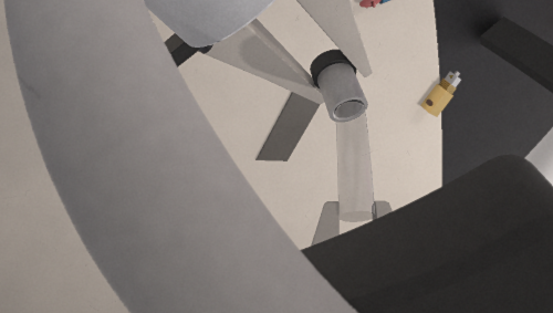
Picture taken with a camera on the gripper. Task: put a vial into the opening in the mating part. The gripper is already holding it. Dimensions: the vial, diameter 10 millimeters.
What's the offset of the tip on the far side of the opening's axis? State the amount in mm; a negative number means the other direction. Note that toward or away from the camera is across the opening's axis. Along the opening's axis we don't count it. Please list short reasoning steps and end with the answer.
Tip at (350,109), opening at (348,110)
Gap along the axis ≈ 9.4 mm
Pushed straight in, it lands at (342,88)
Its miss has a component of 22.7 px closer to the camera
Scale that way ≈ 1.59 px/mm
Offset = 22.7 / 1.59 = 14.3 mm
Answer: -14.3
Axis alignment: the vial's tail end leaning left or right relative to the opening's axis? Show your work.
Tip at (350,109)
30 mm back along its center line: (355,196)
If it were straight, that would be at (382,191)
The difference has a component of 26.2 px left
At about 3.57 px/mm, that's 26.2 / 3.57 = 7.3 mm
Its tail end leans asin(7.3 / 30) = 14° that way, so its tip points right
Answer: Left
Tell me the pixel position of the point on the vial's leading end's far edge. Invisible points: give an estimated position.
(353,117)
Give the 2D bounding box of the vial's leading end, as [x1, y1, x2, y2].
[336, 101, 364, 117]
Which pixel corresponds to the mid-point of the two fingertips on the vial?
(355,203)
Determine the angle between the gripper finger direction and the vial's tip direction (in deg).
0
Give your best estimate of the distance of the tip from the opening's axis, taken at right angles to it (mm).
14.3
